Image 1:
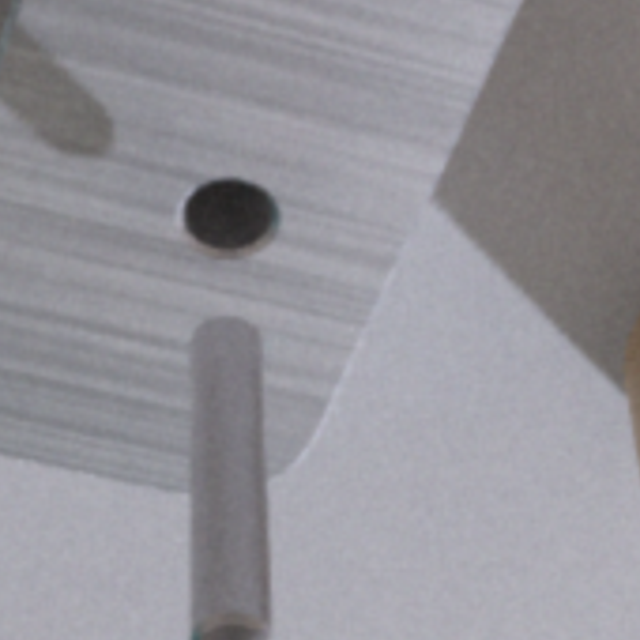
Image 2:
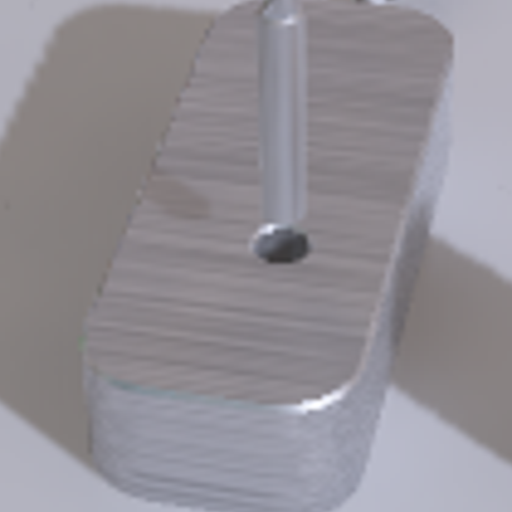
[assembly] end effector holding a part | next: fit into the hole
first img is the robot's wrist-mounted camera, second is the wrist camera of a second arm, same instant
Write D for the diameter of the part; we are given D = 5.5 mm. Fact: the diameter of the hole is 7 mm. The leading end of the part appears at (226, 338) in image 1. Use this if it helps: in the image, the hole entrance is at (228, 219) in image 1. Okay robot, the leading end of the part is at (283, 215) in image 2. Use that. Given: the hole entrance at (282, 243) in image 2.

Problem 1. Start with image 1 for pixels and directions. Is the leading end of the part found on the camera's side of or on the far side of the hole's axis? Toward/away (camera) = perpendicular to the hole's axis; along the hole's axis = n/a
Far side
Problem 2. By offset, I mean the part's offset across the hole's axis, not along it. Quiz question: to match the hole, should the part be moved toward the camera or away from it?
Toward it
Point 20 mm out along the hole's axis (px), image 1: (231, 393)
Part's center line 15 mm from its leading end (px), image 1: (229, 477)
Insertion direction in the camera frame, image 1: [-0.03, -0.60, 0.80]
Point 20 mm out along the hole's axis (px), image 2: (280, 118)
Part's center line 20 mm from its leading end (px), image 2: (281, 85)
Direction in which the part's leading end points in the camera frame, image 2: [0.12, 0.74, 0.66]
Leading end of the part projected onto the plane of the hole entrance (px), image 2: (283, 268)
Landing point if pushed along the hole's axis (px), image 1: (225, 267)
